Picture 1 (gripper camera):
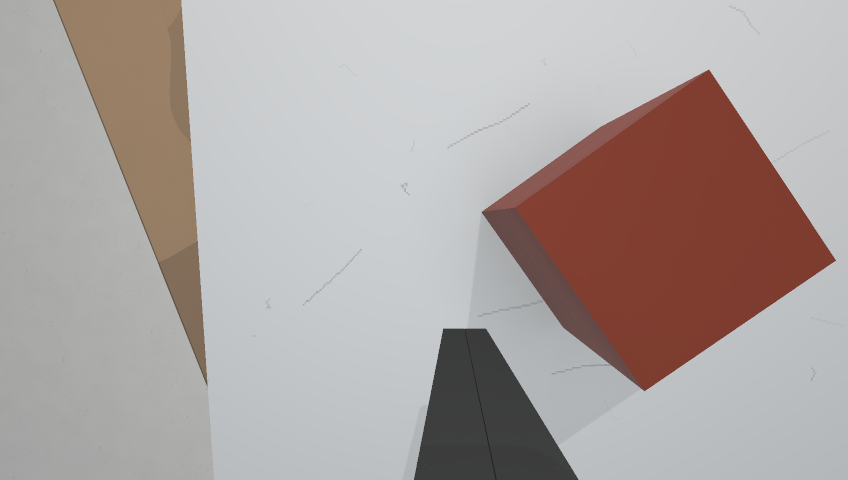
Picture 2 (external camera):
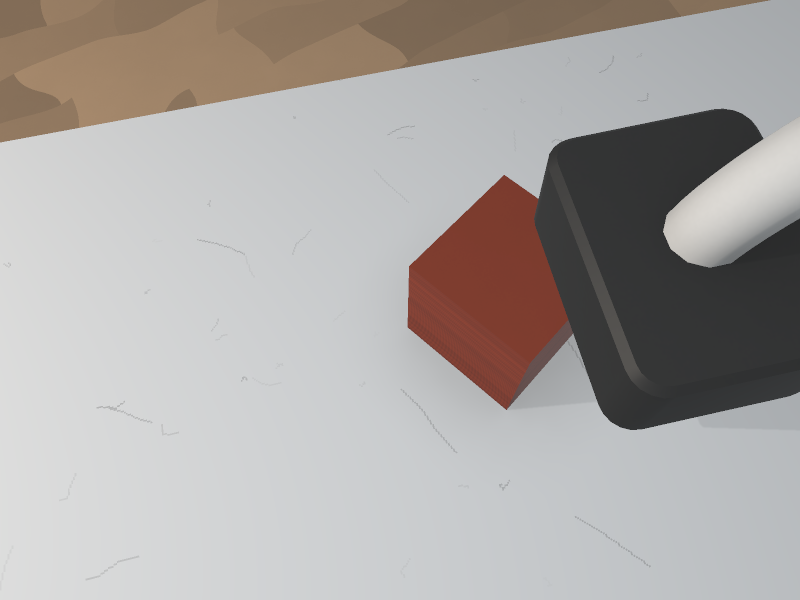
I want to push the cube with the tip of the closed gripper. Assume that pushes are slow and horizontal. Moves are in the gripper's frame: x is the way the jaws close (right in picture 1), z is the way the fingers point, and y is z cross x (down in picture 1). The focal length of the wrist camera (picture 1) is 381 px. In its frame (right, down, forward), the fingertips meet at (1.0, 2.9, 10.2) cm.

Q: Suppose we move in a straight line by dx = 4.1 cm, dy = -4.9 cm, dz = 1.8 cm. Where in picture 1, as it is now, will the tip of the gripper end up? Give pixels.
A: (620, 151)

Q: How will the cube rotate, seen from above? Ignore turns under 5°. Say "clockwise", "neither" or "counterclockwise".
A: clockwise

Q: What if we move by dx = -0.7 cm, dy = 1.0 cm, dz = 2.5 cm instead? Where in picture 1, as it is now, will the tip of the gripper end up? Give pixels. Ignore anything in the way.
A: (434, 325)
